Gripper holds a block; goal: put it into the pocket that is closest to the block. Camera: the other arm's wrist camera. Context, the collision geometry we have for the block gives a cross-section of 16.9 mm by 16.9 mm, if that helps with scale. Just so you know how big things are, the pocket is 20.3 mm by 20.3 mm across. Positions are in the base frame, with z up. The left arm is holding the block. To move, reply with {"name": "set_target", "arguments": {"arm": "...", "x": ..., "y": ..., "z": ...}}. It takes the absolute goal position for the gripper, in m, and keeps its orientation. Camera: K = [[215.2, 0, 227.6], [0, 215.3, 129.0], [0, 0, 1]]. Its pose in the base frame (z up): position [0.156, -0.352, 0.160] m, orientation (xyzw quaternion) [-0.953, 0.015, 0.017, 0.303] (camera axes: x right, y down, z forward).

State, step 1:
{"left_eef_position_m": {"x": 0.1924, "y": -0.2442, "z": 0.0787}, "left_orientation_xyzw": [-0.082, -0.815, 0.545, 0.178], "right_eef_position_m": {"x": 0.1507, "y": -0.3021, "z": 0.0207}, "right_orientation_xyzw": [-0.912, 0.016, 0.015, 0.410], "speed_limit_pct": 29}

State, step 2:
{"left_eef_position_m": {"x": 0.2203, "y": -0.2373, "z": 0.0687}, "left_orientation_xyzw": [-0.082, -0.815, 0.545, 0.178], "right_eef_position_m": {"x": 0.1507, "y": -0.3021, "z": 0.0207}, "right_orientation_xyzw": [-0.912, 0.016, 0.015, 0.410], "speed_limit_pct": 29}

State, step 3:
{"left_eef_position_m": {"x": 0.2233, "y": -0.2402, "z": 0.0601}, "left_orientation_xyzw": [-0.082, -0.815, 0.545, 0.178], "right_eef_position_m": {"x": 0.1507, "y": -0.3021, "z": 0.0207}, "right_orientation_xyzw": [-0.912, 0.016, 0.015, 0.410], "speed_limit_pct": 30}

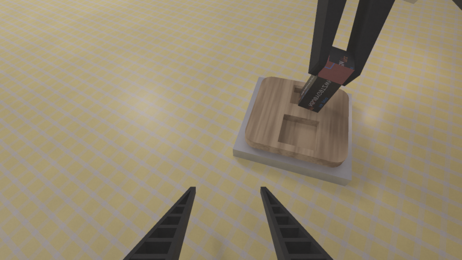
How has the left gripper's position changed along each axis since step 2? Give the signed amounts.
{"x": 0.0030, "y": -0.0029, "z": -0.0086}

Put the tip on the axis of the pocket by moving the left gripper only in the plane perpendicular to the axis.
{"name": "set_target", "arguments": {"arm": "left", "x": 0.2245, "y": -0.2280, "z": 0.0601}}
